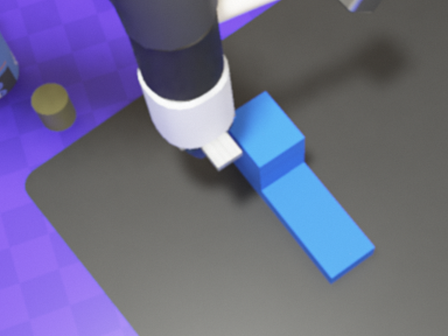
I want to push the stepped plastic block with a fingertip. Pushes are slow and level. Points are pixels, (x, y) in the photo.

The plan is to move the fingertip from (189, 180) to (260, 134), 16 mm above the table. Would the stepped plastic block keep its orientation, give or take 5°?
No
